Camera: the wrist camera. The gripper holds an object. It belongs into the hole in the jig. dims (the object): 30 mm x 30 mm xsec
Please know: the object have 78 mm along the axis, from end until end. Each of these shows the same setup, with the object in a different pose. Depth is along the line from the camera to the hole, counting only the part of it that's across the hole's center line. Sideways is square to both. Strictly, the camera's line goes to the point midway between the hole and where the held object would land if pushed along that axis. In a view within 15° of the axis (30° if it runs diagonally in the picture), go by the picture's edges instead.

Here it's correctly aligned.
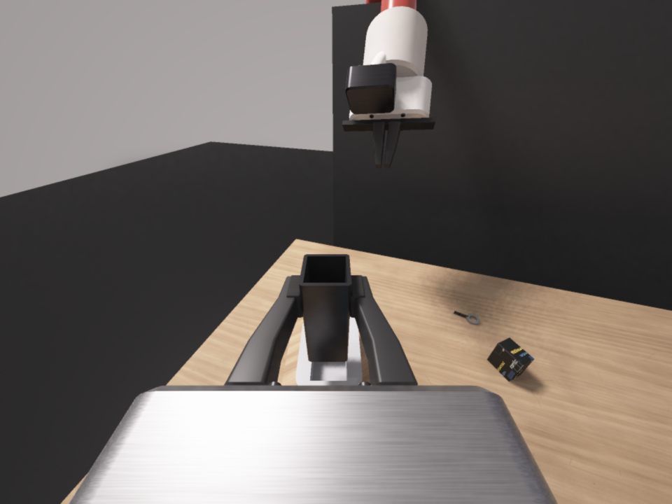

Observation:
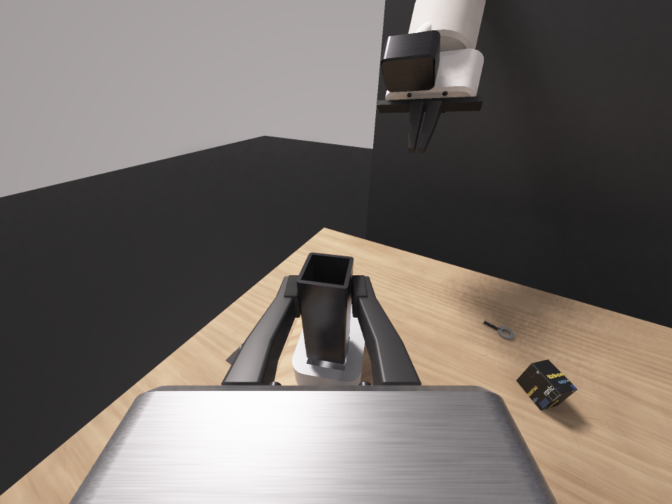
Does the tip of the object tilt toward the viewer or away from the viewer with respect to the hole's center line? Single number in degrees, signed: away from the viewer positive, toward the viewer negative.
0
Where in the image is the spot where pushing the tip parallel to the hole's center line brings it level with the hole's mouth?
(329, 349)
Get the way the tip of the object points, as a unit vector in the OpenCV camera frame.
[0.00, 0.81, 0.58]
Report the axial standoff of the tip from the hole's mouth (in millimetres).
8.5

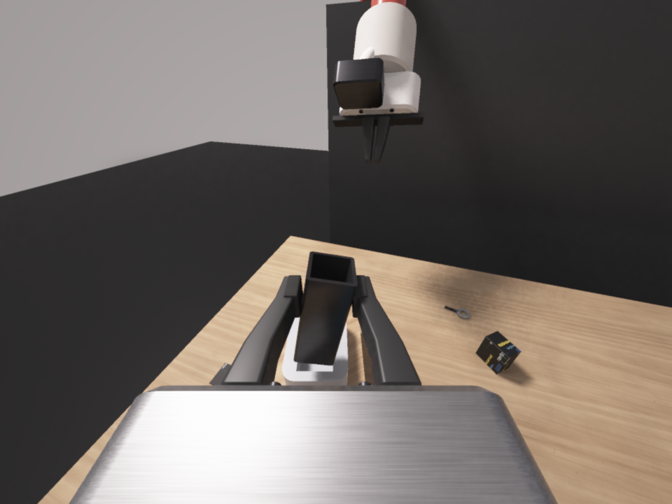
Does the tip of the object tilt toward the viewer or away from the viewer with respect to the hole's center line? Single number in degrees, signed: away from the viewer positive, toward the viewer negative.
-2
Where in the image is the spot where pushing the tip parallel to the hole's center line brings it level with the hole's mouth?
(316, 363)
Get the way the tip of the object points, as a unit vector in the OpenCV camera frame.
[-0.18, 0.83, 0.52]
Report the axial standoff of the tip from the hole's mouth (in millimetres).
25.0

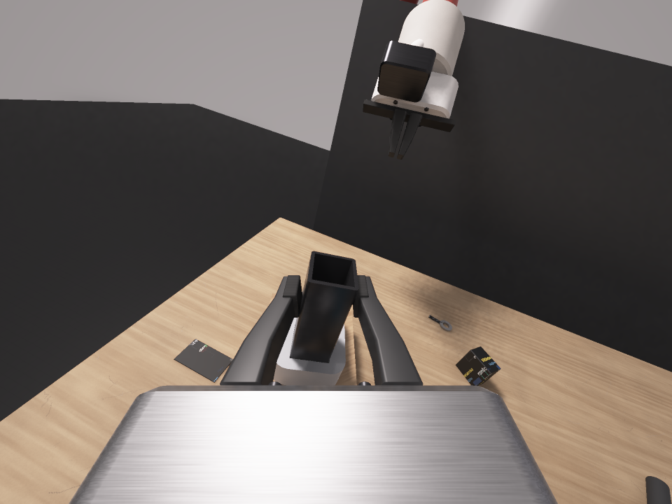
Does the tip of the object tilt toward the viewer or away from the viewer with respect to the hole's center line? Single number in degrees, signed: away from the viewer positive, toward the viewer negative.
0
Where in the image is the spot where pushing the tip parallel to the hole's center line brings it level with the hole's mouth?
(311, 342)
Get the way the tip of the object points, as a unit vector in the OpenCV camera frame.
[-0.24, 0.79, 0.56]
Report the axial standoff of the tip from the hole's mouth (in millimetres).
0.2

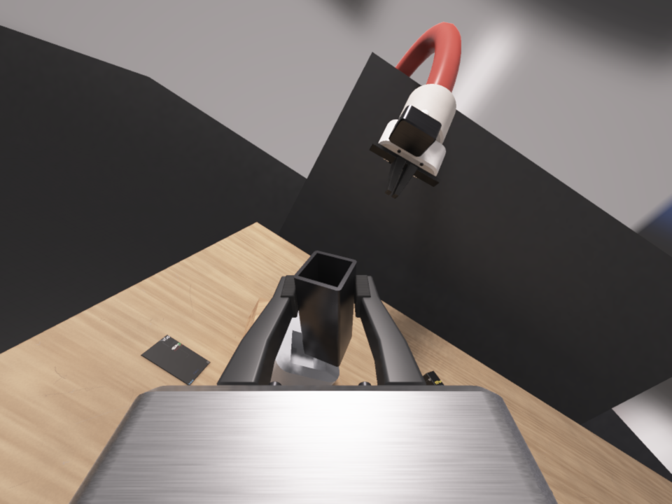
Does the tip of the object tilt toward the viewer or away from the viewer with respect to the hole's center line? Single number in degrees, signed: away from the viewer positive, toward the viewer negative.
+22
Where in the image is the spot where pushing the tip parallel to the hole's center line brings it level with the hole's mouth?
(320, 354)
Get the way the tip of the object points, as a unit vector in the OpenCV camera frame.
[0.00, 0.81, 0.58]
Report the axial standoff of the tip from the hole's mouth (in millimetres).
14.0

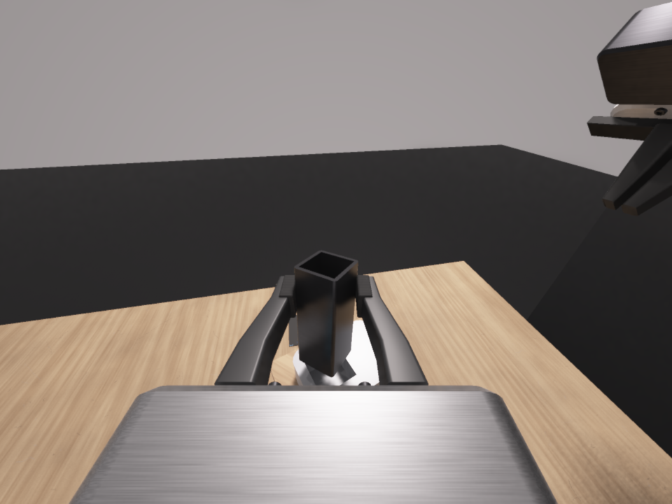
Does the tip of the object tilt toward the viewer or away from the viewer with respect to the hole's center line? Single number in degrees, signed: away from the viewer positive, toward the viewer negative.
-10
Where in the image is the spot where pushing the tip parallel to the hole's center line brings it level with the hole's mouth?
(326, 362)
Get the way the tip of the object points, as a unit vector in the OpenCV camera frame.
[-0.03, 0.90, 0.43]
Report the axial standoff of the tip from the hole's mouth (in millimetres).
12.1

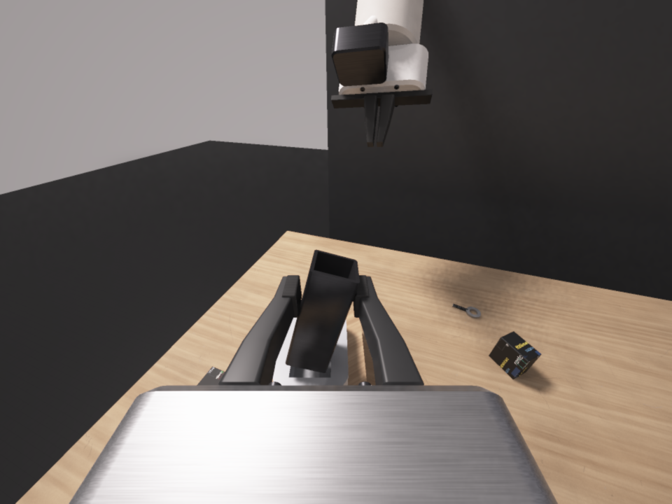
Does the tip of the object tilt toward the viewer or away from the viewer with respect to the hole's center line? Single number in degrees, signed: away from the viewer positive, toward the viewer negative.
-7
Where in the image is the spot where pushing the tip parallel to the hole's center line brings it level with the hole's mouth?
(309, 356)
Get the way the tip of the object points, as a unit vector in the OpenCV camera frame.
[-0.26, 0.87, 0.41]
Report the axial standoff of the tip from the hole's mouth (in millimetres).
6.4

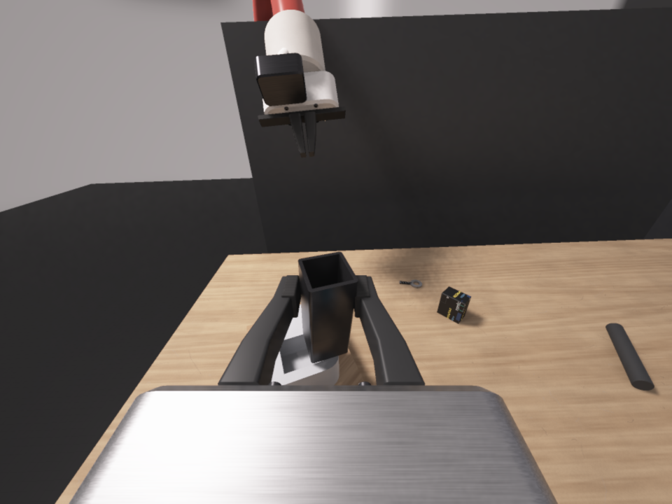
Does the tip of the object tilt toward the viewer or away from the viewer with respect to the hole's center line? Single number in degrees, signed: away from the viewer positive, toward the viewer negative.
+8
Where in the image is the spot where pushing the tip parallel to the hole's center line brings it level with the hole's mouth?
(325, 344)
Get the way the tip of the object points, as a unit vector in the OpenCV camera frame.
[-0.05, 0.79, 0.61]
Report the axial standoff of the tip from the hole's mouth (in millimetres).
3.8
